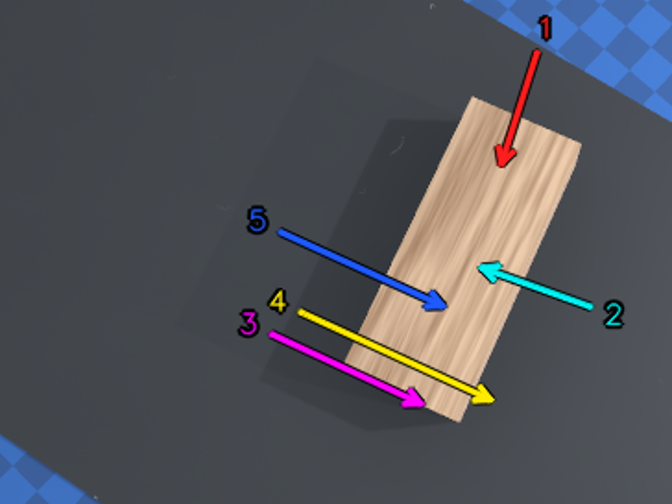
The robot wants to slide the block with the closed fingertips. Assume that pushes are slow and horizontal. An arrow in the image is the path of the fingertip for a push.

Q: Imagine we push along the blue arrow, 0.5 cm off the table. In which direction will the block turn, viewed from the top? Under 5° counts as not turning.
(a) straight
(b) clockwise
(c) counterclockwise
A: c

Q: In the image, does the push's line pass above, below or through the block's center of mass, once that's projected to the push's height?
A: Below it

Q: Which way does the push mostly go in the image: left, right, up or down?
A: right

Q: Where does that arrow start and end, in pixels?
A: From (280, 232) to (442, 305)
